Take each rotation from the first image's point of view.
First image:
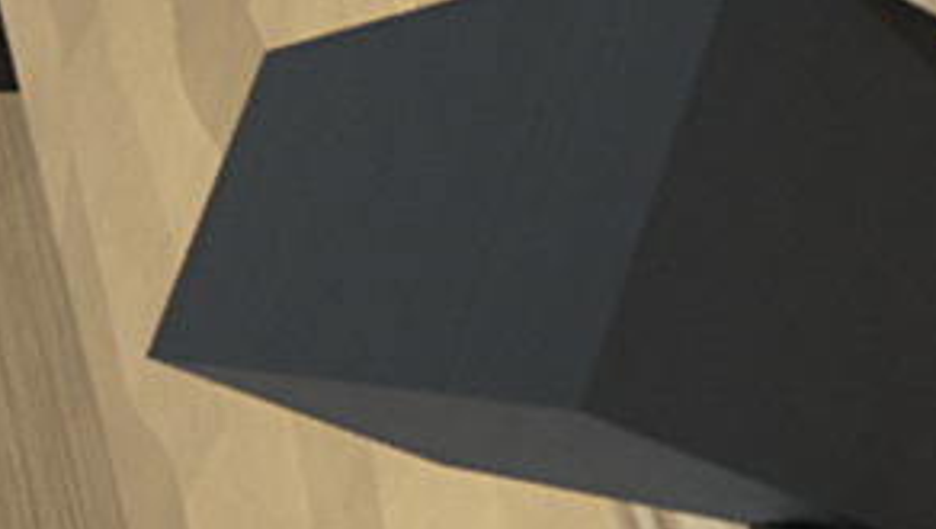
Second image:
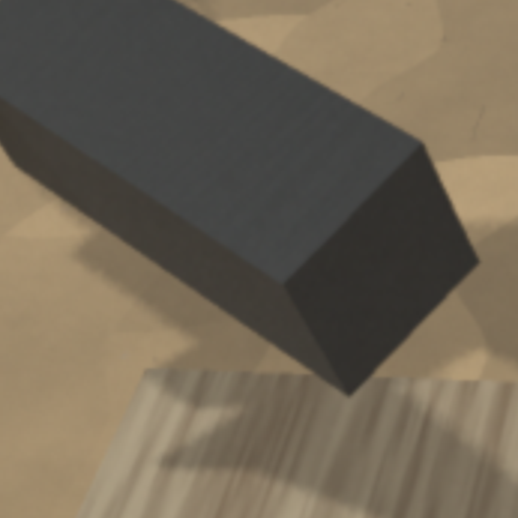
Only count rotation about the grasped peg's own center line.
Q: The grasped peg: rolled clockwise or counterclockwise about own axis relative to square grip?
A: Clockwise

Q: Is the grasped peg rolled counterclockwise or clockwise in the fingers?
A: Clockwise
